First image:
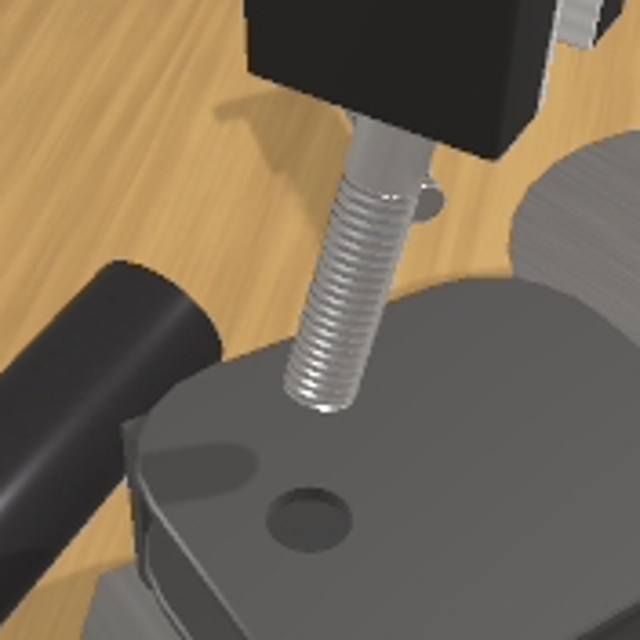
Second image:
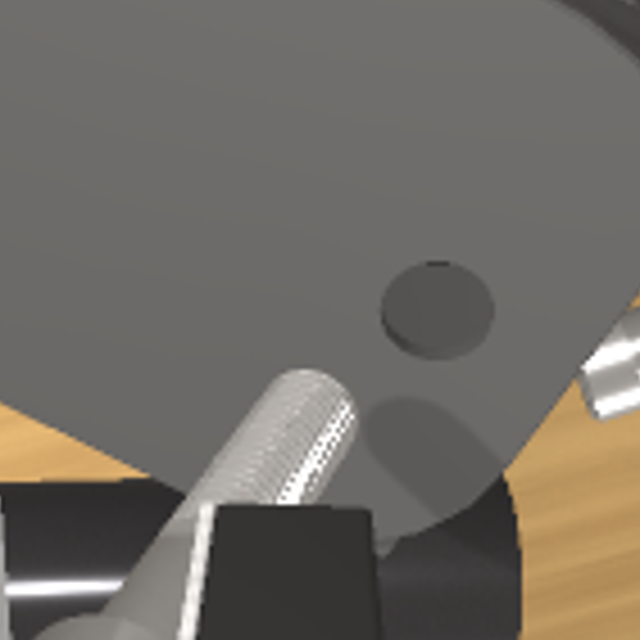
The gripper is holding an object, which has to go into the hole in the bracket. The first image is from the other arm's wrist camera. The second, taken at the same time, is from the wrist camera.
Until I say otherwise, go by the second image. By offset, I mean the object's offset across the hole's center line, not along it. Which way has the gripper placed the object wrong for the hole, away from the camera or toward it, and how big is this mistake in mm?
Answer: Away from the camera, 5 mm.
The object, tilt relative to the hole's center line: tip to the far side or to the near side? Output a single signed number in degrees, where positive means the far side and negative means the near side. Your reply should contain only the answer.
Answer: 6
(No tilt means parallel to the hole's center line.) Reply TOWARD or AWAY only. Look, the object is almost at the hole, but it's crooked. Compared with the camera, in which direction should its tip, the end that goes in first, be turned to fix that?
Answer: TOWARD
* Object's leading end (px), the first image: (318, 391)
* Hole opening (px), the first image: (309, 519)
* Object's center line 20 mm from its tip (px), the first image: (366, 229)
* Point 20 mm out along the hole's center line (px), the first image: (316, 383)
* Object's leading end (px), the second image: (311, 413)
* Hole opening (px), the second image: (437, 311)
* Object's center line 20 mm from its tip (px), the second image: (230, 530)
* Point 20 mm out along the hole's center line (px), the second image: (436, 445)
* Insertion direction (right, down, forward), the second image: [0.01, -0.50, 0.86]
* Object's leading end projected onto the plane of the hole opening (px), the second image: (316, 357)
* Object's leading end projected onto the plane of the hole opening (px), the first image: (315, 447)
